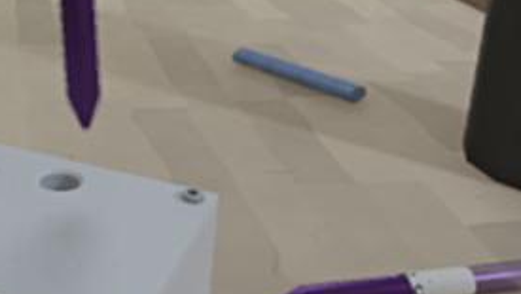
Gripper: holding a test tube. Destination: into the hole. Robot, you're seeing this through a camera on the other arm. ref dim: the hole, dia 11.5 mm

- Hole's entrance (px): (59, 179)
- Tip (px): (86, 129)
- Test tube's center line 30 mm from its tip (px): (78, 18)
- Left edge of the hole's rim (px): (38, 178)
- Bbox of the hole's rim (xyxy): [38, 170, 80, 189]
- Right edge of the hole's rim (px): (80, 180)
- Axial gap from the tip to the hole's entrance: 19 mm
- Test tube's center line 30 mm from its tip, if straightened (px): (89, 18)
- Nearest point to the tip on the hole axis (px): (61, 117)
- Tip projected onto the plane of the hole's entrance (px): (83, 193)

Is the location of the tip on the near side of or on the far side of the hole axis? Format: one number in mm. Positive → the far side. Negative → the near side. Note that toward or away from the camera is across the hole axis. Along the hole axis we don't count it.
-7

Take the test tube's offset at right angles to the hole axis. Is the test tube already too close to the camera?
Yes

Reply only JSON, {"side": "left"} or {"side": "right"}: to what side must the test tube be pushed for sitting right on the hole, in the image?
{"side": "left"}

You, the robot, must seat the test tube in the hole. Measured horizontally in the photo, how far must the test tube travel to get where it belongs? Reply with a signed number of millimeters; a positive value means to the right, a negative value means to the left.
-7 mm

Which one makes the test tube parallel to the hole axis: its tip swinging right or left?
Left

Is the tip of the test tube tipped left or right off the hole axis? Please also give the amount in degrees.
Right, 5 deg
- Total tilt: 6 deg
